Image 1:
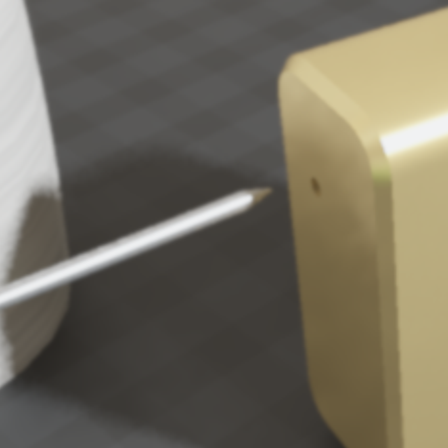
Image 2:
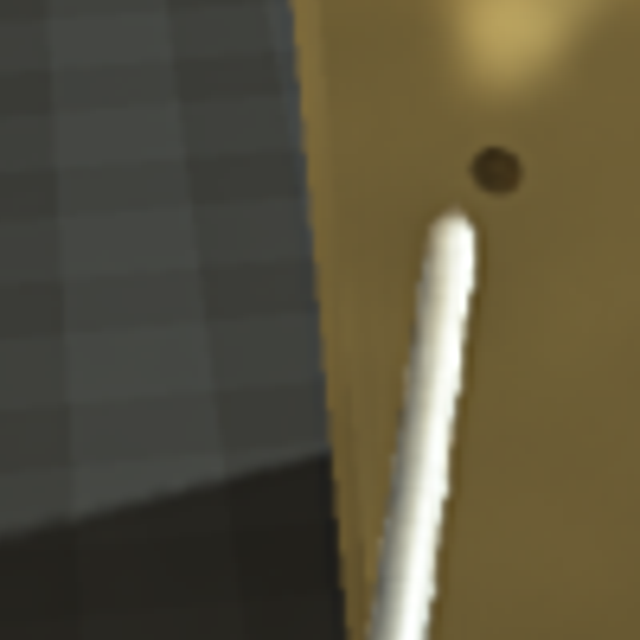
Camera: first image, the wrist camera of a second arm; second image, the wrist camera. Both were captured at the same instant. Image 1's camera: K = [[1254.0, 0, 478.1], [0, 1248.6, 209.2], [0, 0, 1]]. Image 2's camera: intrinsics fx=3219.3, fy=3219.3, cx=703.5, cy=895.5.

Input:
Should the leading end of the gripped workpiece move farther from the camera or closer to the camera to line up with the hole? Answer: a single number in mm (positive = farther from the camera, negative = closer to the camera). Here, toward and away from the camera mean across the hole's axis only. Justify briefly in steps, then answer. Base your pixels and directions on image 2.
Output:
Image 2: tip at x=455, y=205, hole at x=496, y=171
Image 1: tip at x=270, y=189, hole at x=316, y=187
Let g be the gap along the axis, d the offset away from image 2's camera, and s the offset to the right in image 2
s ≈ -1.5 mm
In image 2 it looks 1.9 mm out along the axis: 0.45 g + 0.89 d + 0.01 s = 1.9
In image 1 it looks 5.1 mm out along the axis: 0.94 g + 0.28 d - 0.22 s = 5.1
Solving: g = 5.2 mm, d = -0.5 mm
Answer: 0.5
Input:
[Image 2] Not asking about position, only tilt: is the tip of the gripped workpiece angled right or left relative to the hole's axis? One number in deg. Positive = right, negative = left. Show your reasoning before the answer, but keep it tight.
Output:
Tip at x=455, y=205
30 mm back along its center line: x=404, y=583
If it were straight, that would be at x=373, y=567
The difference has a component of 33.4 px right
At about 26.4 px/mm, that's 33.4 / 26.4 = 1.3 mm
Its rear end leans asin(1.3 / 30) = 2° that way, so its tip points left
Answer: -2
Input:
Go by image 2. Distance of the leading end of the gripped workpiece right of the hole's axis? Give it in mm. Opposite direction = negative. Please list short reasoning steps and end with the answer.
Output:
Tip at x=455, y=205, hole at x=496, y=171
Gap along the axis ≈ 5.3 mm
Pushed straight in, it lands at x=467, y=153
Its miss has a component of 32.3 px left
Scale that way ≈ 21.58 px/mm
Offset = 32.3 / 21.58 = 1.5 mm
Answer: -1.5
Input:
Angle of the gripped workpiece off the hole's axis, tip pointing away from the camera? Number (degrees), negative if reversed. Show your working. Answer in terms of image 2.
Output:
If it were straight, the gripped workpiece would be seen about 28° from end-on
It's seen about 28° from end-on
Its rear end leans 28 - 28 = 0°
Answer: 0
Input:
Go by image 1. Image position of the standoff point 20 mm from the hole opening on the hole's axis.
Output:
x=156, y=244
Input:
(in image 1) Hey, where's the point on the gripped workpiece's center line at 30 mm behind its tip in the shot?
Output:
x=19, y=291
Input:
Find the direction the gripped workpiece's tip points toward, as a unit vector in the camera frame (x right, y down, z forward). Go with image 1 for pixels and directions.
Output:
[0.80, -0.37, 0.47]
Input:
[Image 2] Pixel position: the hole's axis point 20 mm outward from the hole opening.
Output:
x=451, y=387
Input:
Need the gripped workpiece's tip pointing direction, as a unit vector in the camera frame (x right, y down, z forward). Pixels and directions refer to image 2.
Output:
[0.01, -0.65, 0.76]
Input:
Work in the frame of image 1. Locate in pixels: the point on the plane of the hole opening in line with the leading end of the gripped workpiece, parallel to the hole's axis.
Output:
x=310, y=175
